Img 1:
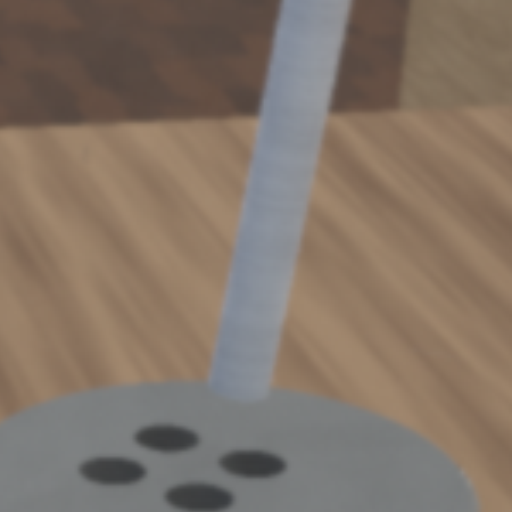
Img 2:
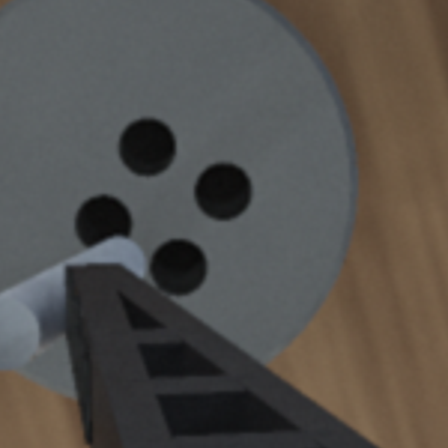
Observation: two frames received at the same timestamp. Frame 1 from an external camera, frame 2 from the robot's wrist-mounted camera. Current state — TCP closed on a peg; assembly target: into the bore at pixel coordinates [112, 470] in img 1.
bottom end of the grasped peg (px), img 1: [238, 387]
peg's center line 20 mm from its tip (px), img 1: [273, 214]
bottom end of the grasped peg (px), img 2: [118, 264]
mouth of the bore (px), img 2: [223, 191]
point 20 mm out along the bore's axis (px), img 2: [226, 204]
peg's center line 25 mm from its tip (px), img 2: [86, 283]
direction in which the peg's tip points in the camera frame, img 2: [0.18, -0.20, 0.96]
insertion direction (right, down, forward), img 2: [0.07, -0.22, 0.97]
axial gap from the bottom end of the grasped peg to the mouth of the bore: 7.0 mm
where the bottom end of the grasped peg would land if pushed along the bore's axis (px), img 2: [120, 258]
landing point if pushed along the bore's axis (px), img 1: [233, 446]

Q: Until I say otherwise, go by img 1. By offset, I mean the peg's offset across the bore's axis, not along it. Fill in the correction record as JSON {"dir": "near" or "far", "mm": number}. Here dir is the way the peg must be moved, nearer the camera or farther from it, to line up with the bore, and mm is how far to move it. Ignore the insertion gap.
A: {"dir": "near", "mm": 8.3}

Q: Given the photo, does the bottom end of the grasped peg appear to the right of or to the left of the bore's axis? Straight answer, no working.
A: right

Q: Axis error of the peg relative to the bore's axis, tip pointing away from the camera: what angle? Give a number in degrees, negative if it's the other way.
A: 1.2

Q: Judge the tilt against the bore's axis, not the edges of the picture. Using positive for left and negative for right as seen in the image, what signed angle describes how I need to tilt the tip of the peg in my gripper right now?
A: -6.4°

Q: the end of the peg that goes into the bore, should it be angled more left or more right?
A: right
